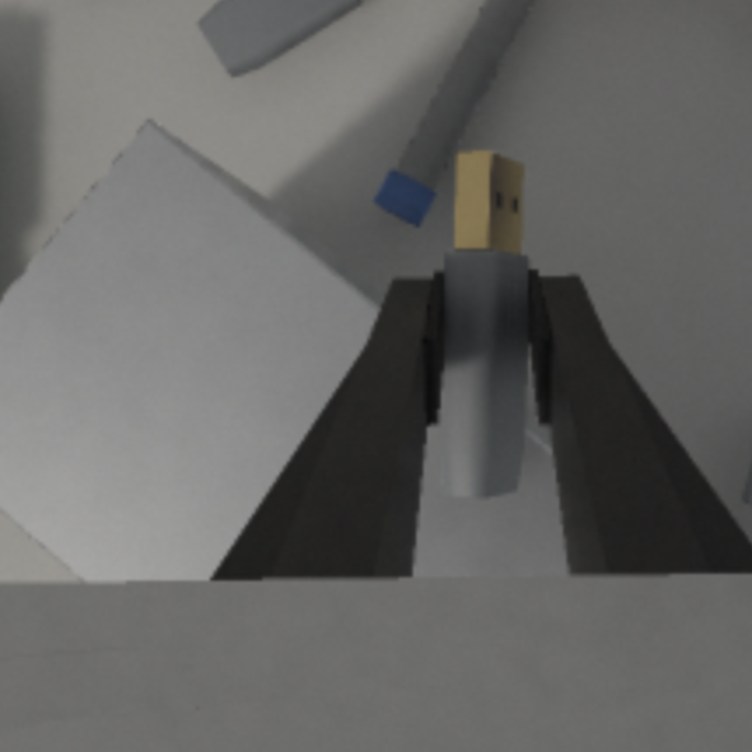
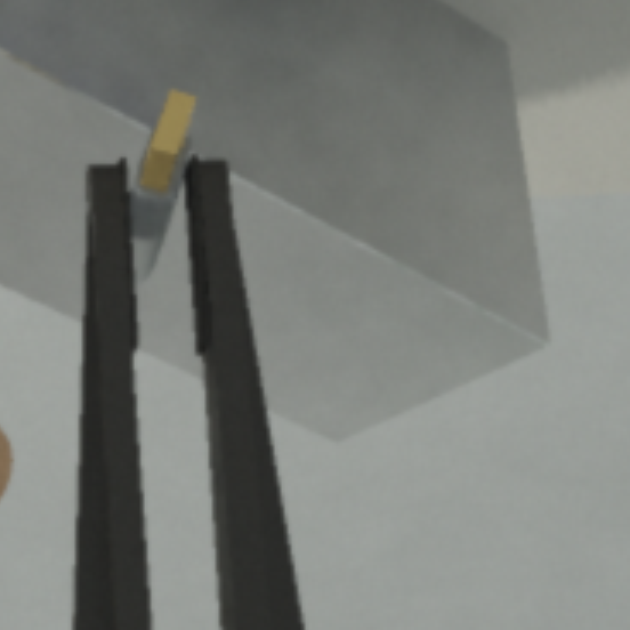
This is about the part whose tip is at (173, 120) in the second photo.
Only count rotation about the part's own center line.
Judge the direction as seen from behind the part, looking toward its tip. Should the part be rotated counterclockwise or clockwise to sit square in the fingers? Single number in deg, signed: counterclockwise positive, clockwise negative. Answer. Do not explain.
-22

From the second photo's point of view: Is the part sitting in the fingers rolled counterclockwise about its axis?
no

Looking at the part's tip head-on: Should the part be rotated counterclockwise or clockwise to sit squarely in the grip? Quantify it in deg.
counterclockwise, 22°

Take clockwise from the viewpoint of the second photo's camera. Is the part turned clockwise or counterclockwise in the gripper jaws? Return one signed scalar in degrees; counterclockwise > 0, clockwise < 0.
-22
